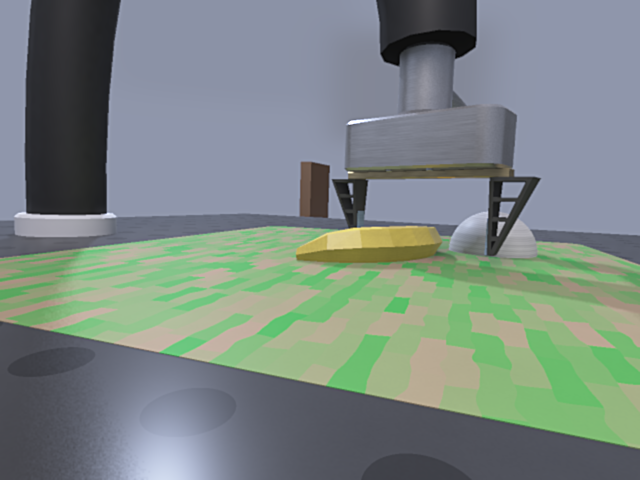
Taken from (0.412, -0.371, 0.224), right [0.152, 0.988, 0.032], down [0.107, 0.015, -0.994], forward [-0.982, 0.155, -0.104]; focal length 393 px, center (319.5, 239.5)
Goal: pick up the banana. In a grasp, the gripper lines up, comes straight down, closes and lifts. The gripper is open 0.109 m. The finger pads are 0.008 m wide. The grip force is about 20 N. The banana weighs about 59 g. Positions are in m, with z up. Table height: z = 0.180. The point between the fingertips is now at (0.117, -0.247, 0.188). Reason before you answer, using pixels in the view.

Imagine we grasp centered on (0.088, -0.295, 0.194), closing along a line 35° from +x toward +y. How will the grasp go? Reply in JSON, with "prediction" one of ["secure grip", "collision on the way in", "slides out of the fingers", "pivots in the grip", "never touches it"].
Open fingertips: (306, 230) and (403, 241)
Their height above the table: 0.014 m
Way in: a finger hits the banana at (406, 227).
Answer: {"prediction": "collision on the way in"}
